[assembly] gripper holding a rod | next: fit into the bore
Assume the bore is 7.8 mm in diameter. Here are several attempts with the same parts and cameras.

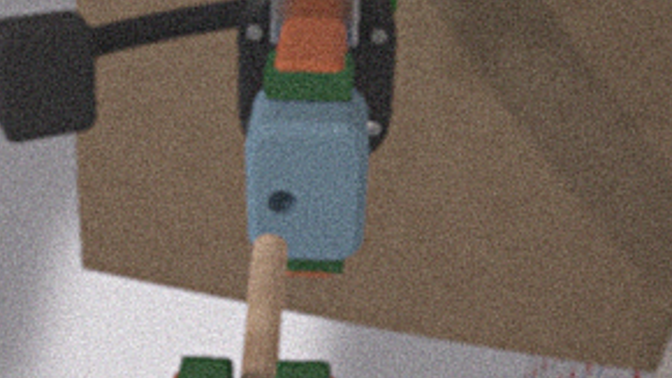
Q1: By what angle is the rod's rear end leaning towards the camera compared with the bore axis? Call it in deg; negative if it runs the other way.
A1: -7

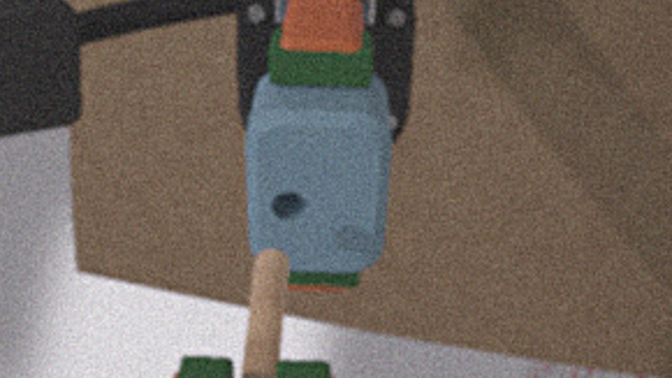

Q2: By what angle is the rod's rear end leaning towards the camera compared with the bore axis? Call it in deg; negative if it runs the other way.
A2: 0

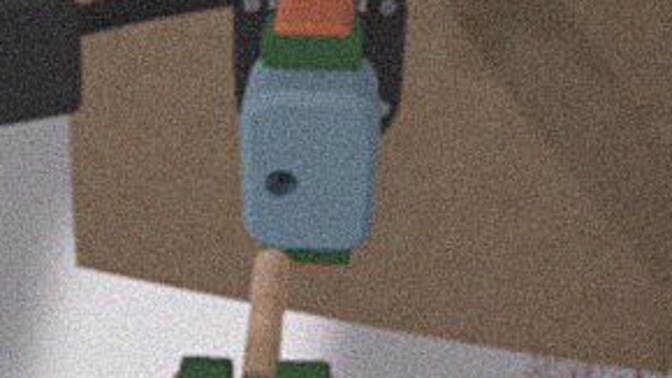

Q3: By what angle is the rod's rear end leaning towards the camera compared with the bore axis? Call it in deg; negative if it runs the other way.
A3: 0

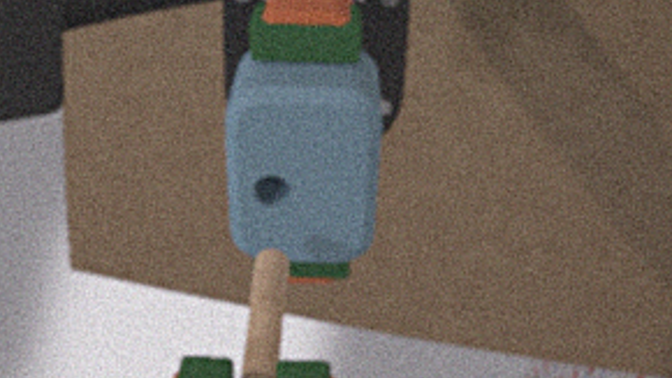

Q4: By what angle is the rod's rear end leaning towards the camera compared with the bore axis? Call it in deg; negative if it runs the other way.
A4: 0

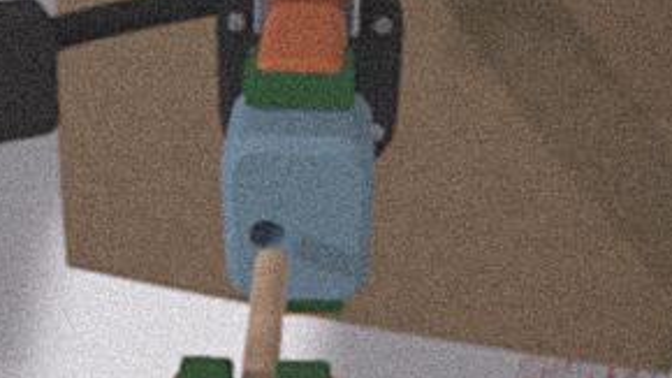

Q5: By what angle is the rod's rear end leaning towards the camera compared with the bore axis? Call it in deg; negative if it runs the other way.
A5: +1

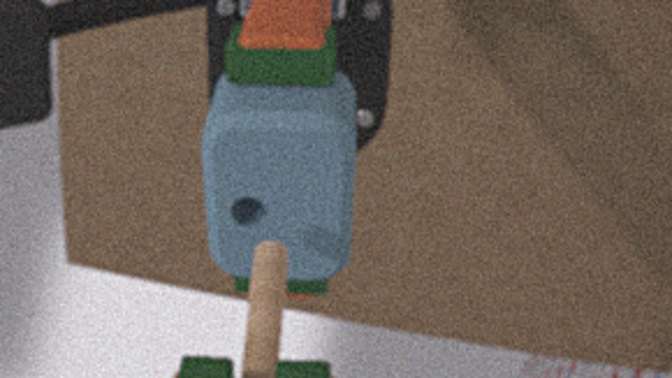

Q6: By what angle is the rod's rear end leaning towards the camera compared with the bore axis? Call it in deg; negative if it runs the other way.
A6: -3

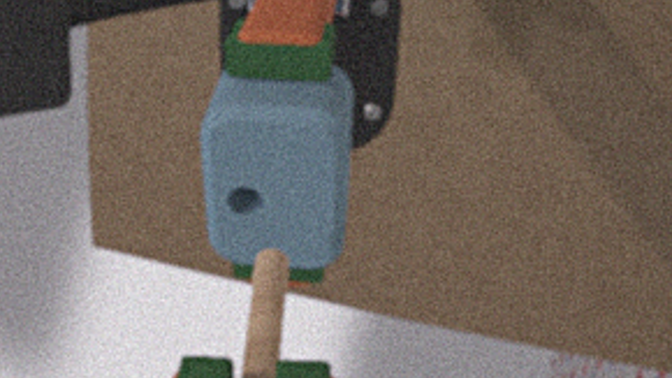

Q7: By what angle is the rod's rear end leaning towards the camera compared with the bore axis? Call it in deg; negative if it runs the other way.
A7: +2

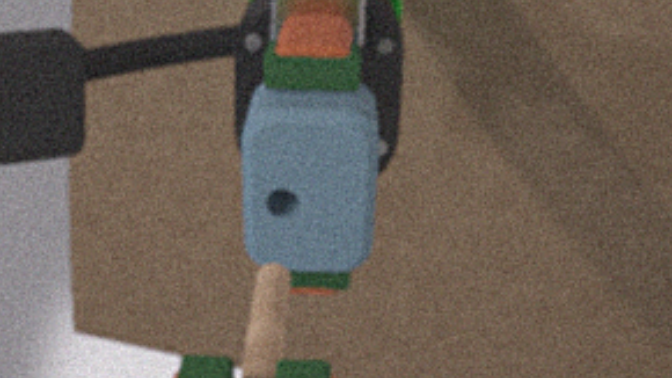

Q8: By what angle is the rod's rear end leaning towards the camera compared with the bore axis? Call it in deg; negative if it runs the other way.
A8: 0
